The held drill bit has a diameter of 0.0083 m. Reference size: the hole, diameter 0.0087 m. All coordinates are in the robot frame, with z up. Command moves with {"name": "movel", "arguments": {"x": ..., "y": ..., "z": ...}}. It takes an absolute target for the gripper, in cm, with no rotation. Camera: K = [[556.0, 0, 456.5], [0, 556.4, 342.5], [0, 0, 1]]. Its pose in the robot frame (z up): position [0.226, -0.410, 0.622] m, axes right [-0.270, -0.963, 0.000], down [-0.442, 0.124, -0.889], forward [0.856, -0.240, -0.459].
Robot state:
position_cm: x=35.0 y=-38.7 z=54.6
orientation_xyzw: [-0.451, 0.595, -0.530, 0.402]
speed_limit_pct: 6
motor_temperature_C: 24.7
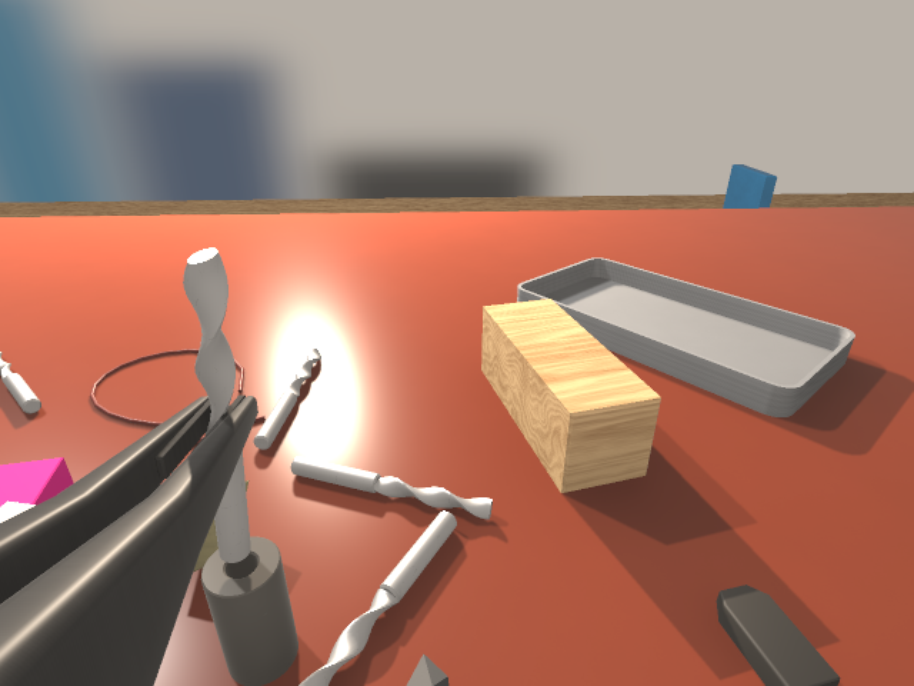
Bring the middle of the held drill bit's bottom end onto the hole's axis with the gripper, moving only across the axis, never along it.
{"name": "movel", "arguments": {"x": 34.8, "y": -38.8, "z": 54.6}}
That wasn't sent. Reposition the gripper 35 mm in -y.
{"name": "movel", "arguments": {"x": 35.0, "y": -42.2, "z": 54.6}}
